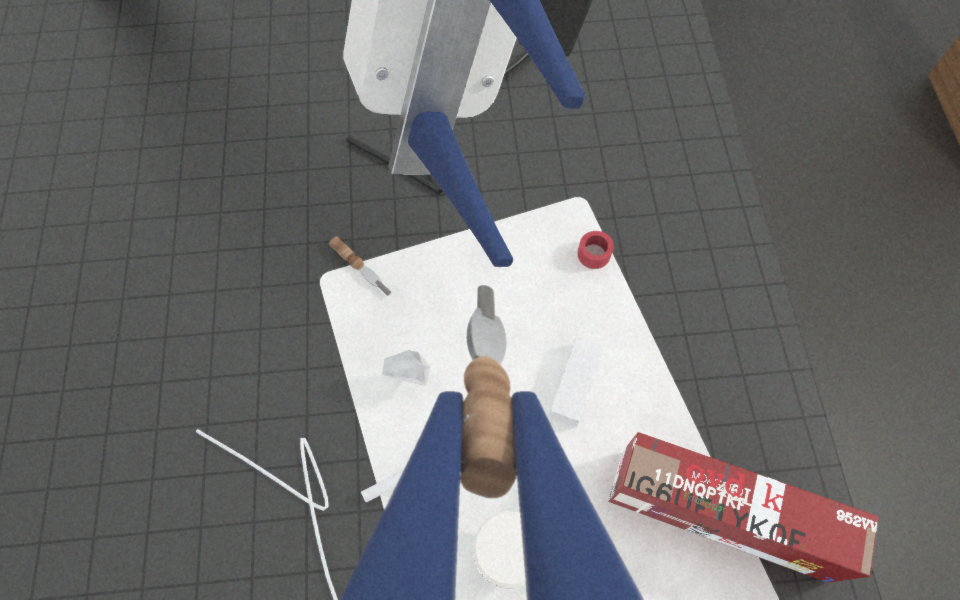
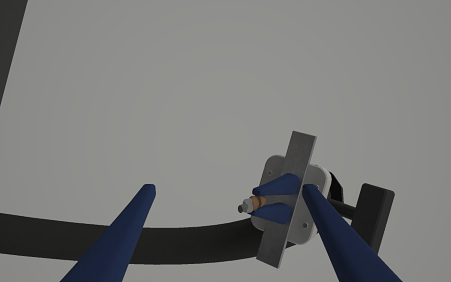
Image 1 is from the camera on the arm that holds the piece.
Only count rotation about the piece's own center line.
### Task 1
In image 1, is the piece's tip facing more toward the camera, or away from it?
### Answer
away
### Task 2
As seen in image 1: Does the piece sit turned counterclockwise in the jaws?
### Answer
no
